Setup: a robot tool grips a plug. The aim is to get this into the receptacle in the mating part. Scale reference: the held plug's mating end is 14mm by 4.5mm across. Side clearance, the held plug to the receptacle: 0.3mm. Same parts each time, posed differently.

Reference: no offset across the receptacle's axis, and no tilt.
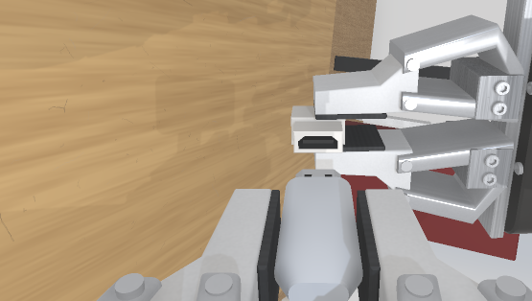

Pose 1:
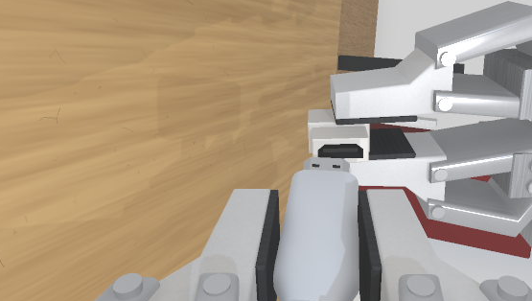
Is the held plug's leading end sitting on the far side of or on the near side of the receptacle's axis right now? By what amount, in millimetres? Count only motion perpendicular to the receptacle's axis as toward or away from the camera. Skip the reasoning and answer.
0.7 mm to the far side
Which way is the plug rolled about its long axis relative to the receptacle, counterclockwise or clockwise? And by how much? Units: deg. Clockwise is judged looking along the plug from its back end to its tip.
2 degrees clockwise
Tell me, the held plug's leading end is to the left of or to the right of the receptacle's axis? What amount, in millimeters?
4.6 mm left
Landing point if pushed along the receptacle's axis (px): (326, 154)
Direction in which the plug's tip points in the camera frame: [0.10, -0.47, 0.87]

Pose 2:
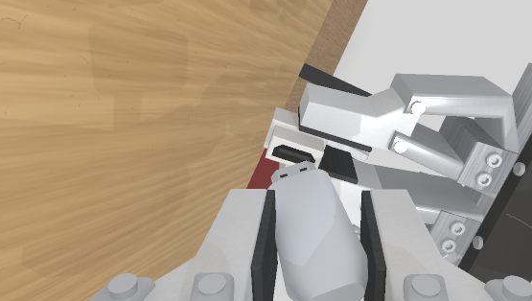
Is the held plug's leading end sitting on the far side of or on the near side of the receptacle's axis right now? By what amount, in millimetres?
0.1 mm to the near side
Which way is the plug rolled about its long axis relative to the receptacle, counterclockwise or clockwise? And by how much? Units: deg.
33 degrees counterclockwise
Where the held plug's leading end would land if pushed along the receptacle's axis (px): (294, 155)
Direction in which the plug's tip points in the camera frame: [-0.22, -0.37, 0.90]

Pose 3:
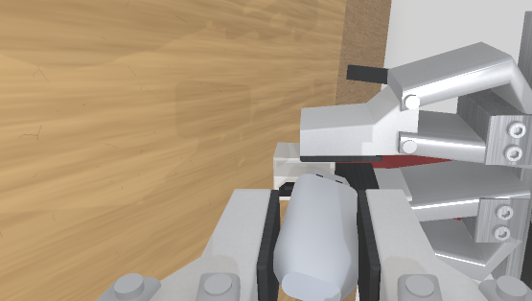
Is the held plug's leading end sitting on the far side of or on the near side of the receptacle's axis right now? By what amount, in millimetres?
5.0 mm to the near side
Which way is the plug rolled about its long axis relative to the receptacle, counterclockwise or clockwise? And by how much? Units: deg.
16 degrees clockwise
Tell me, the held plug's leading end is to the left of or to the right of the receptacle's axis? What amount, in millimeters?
8.0 mm right
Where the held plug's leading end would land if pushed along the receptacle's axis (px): (328, 177)
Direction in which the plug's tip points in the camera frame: [0.11, -0.26, 0.96]

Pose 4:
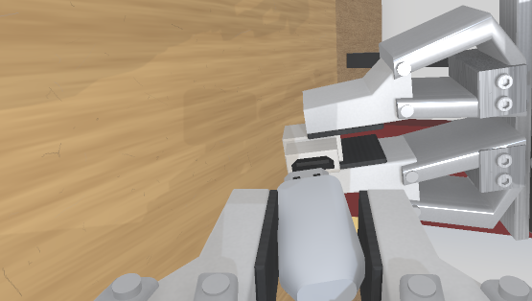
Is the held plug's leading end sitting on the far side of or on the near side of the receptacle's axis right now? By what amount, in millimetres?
2.3 mm to the near side
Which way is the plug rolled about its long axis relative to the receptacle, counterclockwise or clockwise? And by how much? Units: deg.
2 degrees clockwise
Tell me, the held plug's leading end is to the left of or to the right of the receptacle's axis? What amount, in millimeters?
2.0 mm left
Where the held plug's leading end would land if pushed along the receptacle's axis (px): (307, 157)
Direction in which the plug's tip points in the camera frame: [-0.09, -0.30, 0.95]

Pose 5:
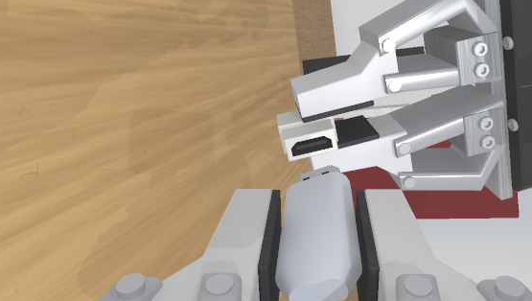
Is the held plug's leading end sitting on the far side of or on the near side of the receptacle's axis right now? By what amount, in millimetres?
2.0 mm to the far side
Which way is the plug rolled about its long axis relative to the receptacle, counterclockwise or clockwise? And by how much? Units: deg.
8 degrees counterclockwise
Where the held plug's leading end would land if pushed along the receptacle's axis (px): (311, 150)
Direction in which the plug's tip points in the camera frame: [0.02, -0.31, 0.95]

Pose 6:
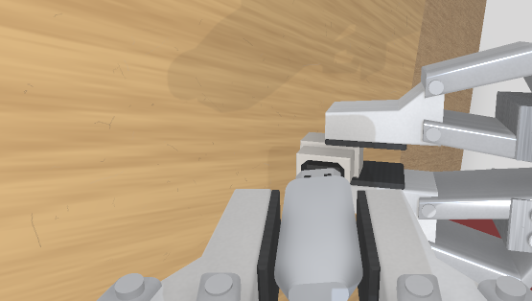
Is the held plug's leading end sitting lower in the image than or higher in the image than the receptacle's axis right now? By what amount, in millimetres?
0.0 mm
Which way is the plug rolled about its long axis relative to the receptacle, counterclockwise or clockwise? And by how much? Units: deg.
5 degrees counterclockwise
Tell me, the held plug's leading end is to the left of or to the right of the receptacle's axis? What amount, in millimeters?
0.0 mm
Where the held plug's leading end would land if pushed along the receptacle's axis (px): (322, 168)
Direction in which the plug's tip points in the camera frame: [0.02, -0.31, 0.95]

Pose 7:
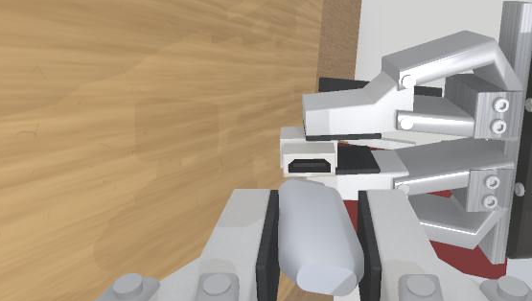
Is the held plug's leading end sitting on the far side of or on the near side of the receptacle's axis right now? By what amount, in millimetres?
1.1 mm to the far side
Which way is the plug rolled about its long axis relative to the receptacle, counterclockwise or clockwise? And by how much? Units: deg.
15 degrees clockwise
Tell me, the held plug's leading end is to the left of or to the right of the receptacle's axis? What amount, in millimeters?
1.2 mm left
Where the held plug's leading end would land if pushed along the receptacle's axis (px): (306, 168)
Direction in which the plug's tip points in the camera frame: [-0.09, -0.16, 0.98]
